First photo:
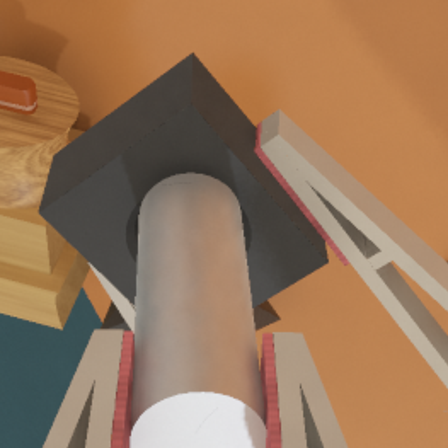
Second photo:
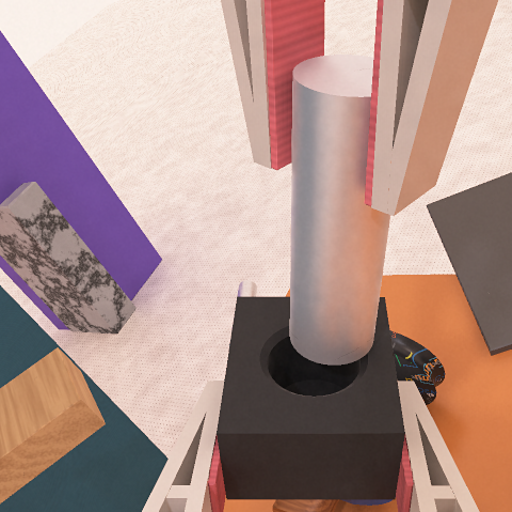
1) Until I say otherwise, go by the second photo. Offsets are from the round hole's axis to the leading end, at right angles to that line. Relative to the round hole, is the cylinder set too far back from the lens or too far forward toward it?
Too far back from the lens, 3.2 mm.
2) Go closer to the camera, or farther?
Closer.
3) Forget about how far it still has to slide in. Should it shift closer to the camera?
Yes
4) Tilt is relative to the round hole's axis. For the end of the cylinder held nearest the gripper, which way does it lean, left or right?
right
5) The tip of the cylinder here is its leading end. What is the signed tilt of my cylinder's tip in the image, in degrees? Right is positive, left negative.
-2°
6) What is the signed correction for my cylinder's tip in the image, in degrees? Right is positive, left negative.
2°
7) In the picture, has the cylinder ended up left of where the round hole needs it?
No
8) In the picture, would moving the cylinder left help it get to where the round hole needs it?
Yes
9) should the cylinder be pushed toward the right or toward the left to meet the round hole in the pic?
toward the left
